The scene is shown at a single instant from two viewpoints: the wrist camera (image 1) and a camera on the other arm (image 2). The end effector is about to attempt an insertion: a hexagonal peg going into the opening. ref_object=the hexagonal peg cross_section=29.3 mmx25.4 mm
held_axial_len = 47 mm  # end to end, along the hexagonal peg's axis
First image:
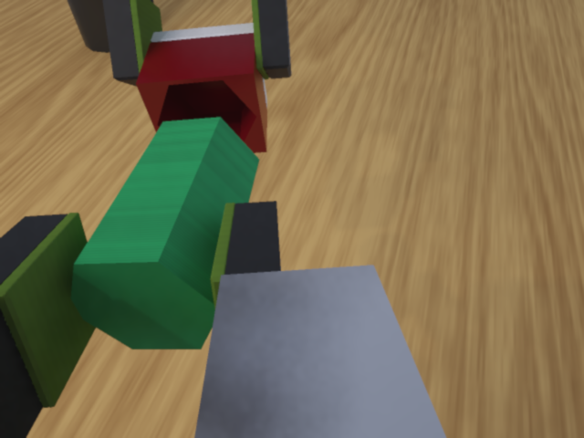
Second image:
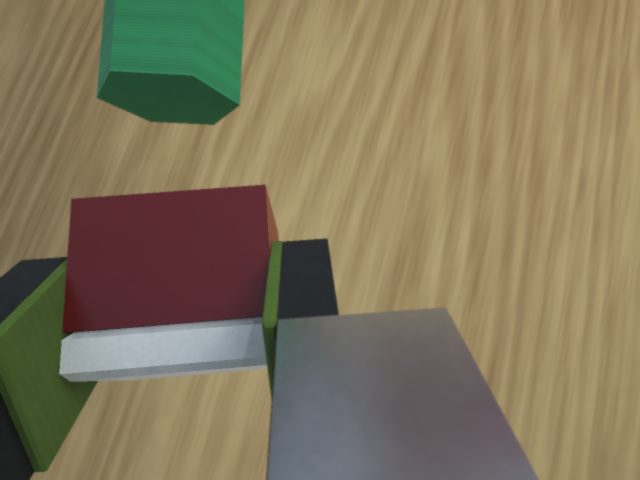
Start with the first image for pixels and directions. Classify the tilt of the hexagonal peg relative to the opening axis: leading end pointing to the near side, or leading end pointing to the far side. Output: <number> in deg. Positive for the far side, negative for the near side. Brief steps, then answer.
If it were straight, the hexagonal peg would be seen about 44° from end-on
It's seen about 38° from end-on
Its rear end leans 44 - 38 = 6° to the near side, so its leading end points to the far side
So: 6
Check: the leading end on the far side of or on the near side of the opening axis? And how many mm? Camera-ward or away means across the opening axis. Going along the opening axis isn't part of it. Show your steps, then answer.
The first image: leading end at (205, 162), opening at (206, 120)
The second image: leading end at (168, 101), opening at (190, 218)
Let g be the gap along the axis, d the offset away from the first image's camera, and s the offset to the right in the first image
s ≈ 1.2 mm
In the first image it looks 10.8 mm out along the axis: 0.62 g + 0.78 d - 0.01 s = 10.8
In the second image it looks 24.3 mm out along the axis: 0.94 g - 0.27 d - 0.18 s = 24.3
Solving: g = 24.5 mm, d = -5.6 mm
So: Near side, 5.6 mm
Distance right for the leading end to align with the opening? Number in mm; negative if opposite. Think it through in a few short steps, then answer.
Leading end at (205, 162), opening at (206, 120)
Gap along the axis ≈ 24.3 mm
Pushed straight in, it lands at (212, 106)
Its miss has a component of 4.2 px right
Scale that way ≈ 3.38 px/mm
Offset = 4.2 / 3.38 = 1.2 mm
So: -1.2
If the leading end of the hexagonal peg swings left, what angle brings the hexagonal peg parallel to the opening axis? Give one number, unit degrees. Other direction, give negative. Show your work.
Leading end at (205, 162)
30 mm back along its center line: (171, 243)
If it were straight, that would be at (192, 257)
The difference has a component of 22.2 px left
At about 4.8 px/mm, that's 22.2 / 4.8 = 4.6 mm
Its rear end leans asin(4.6 / 30) = 9° that way, so its leading end points right
So: 9
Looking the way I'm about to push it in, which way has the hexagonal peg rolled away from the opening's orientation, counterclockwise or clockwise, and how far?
Counterclockwise, 3°.
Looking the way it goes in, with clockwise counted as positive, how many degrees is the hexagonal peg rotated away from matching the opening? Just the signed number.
-3
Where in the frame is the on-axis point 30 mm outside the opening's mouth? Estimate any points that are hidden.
(196, 192)
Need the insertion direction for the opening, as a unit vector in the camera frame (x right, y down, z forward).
[-0.03, -0.77, 0.63]
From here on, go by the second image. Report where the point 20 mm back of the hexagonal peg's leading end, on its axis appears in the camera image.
(174, 11)
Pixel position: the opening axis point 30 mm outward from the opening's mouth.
(189, 90)
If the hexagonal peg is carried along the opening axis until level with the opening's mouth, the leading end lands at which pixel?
(168, 211)
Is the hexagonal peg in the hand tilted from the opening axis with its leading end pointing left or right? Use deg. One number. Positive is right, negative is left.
-3
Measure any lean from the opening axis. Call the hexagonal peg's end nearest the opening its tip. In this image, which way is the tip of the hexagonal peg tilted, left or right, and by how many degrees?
Left, 3 degrees
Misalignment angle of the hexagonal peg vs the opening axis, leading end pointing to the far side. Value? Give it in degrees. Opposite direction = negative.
11
